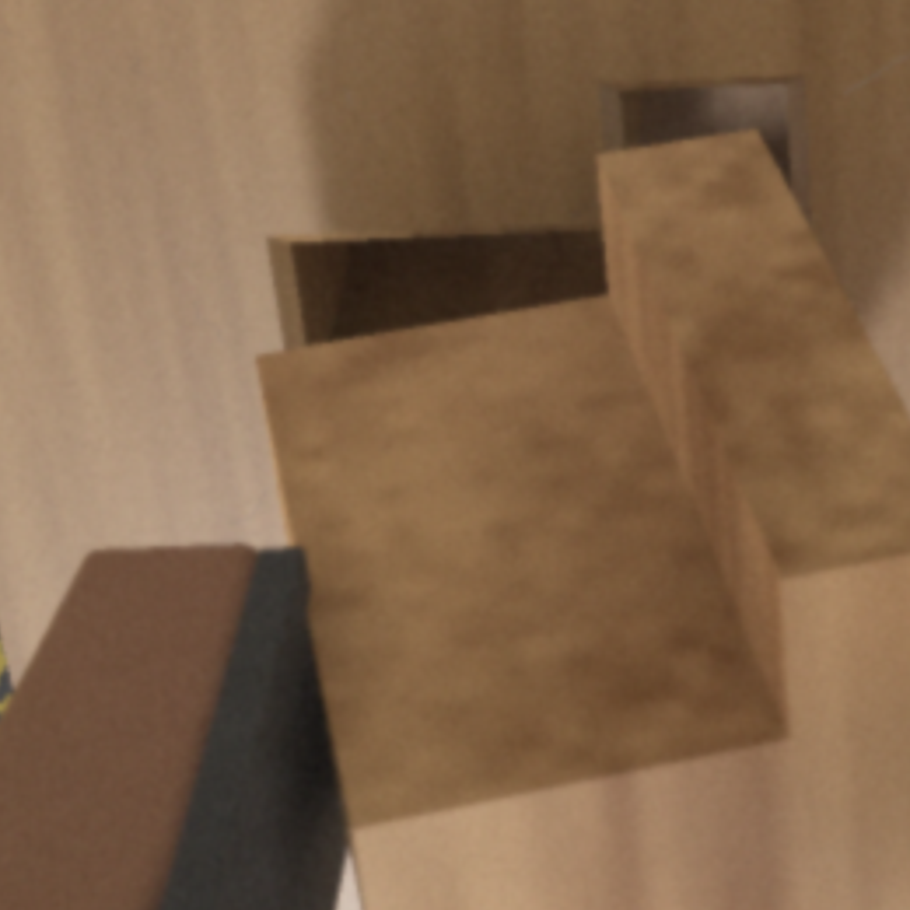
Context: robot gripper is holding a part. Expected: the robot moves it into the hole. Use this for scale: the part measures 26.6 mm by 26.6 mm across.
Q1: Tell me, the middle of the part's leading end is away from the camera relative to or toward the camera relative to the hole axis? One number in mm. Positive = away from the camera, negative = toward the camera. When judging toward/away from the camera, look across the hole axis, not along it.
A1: 0.3
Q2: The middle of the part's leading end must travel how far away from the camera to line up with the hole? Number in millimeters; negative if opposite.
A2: -0.3
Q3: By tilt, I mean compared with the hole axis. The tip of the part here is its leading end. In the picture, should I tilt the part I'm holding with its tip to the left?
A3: No
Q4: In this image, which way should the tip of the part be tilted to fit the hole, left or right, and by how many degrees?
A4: Right, 14.1 degrees
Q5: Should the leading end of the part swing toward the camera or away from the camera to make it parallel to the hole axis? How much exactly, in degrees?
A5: toward, 2.6°
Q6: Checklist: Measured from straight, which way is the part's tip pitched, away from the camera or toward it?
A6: The tip is pitched 2.6° away from the camera.
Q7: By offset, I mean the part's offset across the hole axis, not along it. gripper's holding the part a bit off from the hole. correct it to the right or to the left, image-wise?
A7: to the right
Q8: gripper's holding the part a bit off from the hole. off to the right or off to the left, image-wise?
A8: to the left
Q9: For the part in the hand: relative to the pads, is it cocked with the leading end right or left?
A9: left
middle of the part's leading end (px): (523, 391)
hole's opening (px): (549, 323)
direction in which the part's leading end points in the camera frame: [-0.28, -0.52, 0.81]
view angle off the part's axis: 33.5°
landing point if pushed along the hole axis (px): (531, 327)
